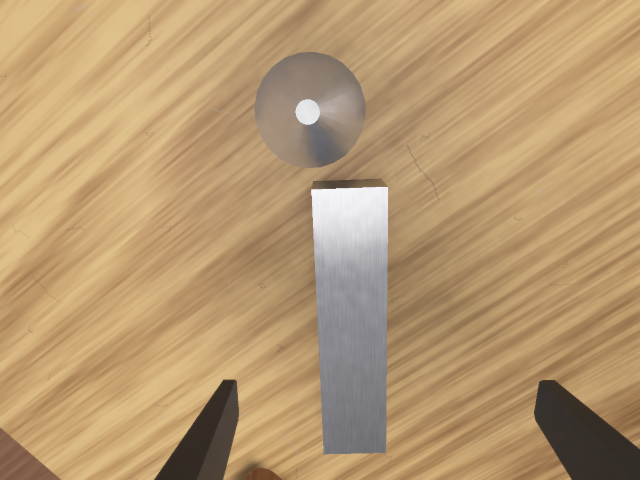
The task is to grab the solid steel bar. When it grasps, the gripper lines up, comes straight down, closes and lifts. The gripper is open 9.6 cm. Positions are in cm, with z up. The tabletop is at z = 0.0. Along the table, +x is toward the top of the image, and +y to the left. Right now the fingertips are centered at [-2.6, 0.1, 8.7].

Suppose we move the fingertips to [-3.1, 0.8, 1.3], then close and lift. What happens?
It's held firmly, and lifts cleanly.

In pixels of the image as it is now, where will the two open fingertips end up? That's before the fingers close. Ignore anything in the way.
[255, 308] and [449, 308]

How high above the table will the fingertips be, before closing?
1.3 cm

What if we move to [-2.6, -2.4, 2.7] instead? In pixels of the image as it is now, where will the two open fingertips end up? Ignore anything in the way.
[319, 312] and [529, 312]

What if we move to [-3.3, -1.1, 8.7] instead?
[277, 416] and [571, 417]

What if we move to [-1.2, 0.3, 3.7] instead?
[256, 294] and [481, 293]

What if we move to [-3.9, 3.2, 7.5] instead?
[162, 404] and [427, 404]

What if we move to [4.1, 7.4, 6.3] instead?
[24, 177] and [312, 175]

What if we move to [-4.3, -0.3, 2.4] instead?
[275, 342] and [476, 342]

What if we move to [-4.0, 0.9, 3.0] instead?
[248, 343] and [455, 343]

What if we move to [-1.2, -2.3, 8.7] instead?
[312, 359] and [621, 360]
